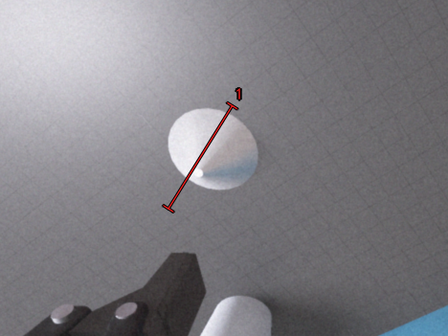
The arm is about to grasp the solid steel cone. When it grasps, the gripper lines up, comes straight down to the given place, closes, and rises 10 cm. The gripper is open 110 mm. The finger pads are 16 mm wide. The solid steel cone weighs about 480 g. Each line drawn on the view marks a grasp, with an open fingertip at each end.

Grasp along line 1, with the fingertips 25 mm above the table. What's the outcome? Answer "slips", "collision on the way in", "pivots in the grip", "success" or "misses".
slips
